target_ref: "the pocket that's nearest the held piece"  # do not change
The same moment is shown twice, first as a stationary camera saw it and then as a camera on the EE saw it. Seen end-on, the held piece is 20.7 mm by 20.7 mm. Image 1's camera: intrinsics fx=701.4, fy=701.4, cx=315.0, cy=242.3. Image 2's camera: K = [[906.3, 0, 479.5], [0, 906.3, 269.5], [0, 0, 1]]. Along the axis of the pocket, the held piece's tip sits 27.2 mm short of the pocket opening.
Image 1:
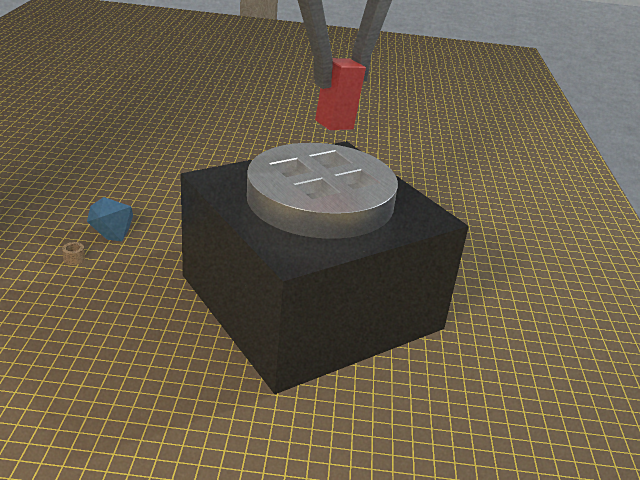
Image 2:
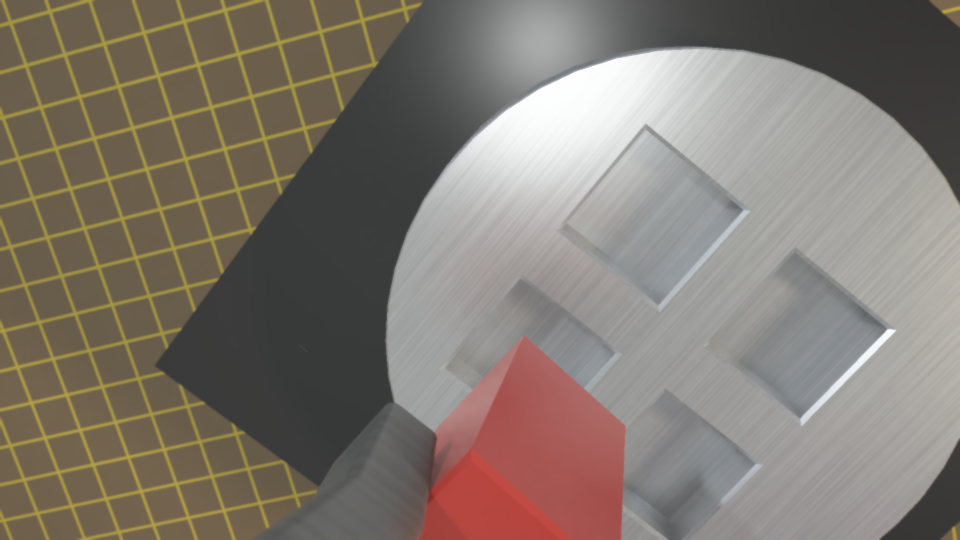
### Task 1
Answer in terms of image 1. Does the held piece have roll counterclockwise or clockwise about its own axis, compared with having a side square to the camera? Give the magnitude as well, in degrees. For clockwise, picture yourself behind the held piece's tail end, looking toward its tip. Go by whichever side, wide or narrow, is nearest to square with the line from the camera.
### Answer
36° counterclockwise
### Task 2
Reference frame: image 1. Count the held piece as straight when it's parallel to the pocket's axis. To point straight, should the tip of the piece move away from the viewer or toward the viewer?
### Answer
away
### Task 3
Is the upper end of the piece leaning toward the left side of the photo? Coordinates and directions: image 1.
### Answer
No
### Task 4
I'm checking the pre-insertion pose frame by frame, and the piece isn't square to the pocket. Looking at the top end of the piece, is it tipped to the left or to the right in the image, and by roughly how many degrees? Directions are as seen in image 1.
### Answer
To the right, about 4°
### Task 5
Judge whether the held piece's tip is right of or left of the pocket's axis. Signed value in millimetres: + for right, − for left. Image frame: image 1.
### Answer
-0.6
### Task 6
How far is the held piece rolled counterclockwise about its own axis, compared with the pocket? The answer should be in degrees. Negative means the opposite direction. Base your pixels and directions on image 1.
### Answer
-2
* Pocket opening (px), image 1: (331, 159)
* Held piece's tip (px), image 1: (334, 125)
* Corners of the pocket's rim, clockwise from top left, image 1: (310, 155), (335, 150), (352, 162), (326, 168)
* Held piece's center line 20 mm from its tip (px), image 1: (338, 98)
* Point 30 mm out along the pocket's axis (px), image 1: (335, 121)
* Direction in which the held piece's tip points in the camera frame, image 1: [-0.16, 0.87, 0.46]
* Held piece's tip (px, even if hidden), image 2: (530, 424)
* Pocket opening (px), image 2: (529, 362)
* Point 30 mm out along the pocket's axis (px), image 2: (526, 429)
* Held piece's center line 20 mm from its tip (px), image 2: (513, 478)
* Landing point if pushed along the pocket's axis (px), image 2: (532, 364)
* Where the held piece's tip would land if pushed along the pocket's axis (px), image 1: (330, 159)
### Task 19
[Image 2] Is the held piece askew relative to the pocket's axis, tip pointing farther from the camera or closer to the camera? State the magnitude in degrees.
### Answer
3° farther
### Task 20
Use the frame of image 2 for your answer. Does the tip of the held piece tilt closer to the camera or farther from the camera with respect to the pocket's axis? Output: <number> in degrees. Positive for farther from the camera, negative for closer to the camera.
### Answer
3
